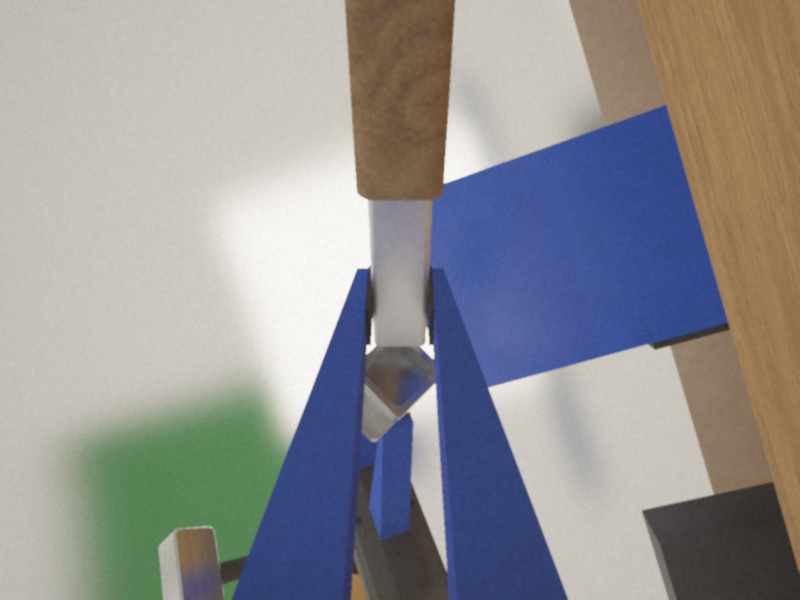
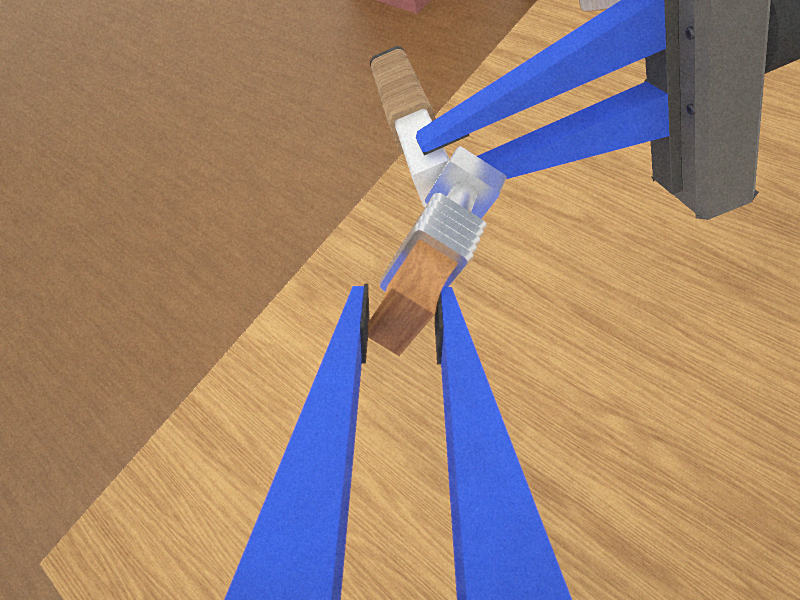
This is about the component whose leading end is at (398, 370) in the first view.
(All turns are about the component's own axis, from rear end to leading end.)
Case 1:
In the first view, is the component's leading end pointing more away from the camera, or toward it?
Toward

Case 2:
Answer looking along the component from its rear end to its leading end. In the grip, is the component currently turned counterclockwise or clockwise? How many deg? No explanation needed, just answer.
Clockwise, 24.6°
